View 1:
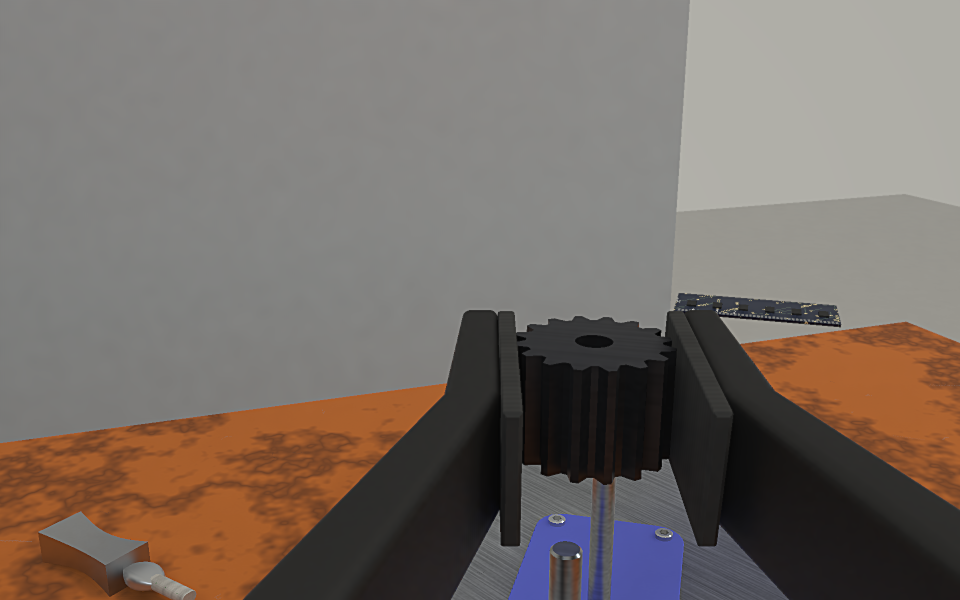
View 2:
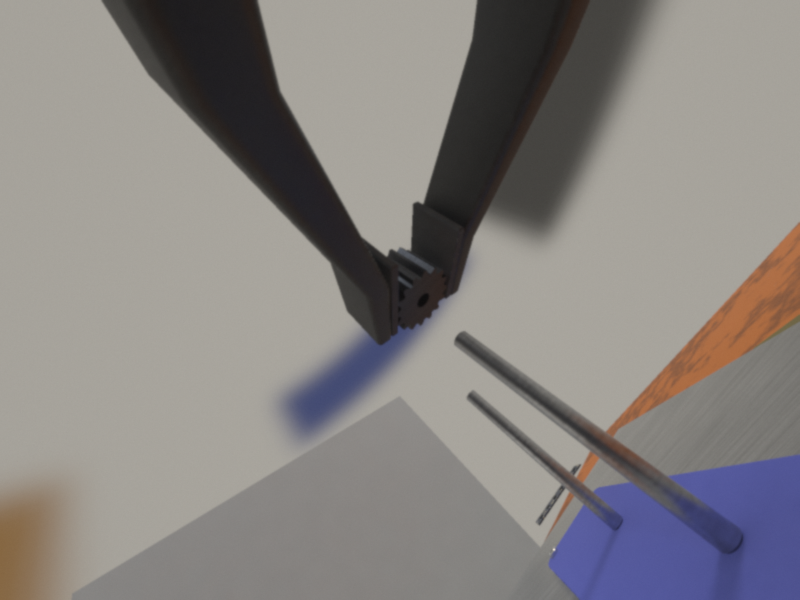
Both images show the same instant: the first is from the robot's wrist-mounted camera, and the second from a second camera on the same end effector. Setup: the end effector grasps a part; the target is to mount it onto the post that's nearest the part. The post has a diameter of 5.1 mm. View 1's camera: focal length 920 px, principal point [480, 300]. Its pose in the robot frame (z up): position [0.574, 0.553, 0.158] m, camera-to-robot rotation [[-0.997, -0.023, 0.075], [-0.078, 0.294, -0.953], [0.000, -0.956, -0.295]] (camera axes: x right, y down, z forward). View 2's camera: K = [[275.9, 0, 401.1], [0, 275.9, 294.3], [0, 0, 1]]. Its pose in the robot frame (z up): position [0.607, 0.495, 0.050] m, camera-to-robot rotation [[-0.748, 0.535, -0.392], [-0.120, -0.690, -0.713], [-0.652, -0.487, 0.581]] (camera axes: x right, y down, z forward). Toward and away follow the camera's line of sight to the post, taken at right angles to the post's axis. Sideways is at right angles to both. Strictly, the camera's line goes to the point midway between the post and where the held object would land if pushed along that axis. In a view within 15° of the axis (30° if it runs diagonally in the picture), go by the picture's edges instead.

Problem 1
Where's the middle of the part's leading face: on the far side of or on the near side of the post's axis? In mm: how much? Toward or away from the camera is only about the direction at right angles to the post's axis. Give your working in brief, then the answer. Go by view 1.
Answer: View 1: leading end at [590, 446], post at [566, 548]
View 2: leading end at [423, 300], post at [458, 337]
Let g be the gap along the axis, d the offset away from view 1's camera, and s the offset to the right in view 1
s ≈ 3.0 mm
In view 1 it looks 14.8 mm out along the axis: 0.85 g + 0.53 d - 0.01 s = 14.8
In view 2 it looks 16.0 mm out along the axis: 0.93 g - 0.32 d - 0.16 s = 16.0
Solving: g = 17.6 mm, d = -0.3 mm
Answer: Near side, 0.3 mm

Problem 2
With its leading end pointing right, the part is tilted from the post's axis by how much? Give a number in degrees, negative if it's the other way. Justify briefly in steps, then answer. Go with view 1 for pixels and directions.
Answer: Leading end at [590, 446]
10 mm back along its center line: [592, 384]
If it were straight, that would be at [592, 384]
The difference has a component of 0.0 px right
At about 6.96 px/mm, that's 0.0 / 6.96 = 0.0 mm
Its tail end leans asin(0.0 / 10) = 0° that way
Answer: 0
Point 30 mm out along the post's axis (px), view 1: [572, 366]
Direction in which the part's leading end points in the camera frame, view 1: [0.00, 0.96, 0.29]
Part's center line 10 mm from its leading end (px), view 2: [403, 285]
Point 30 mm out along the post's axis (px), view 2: [392, 287]
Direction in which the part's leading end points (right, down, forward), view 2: [0.65, 0.49, -0.58]
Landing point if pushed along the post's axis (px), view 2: [465, 330]
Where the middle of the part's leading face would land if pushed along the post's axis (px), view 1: [586, 550]
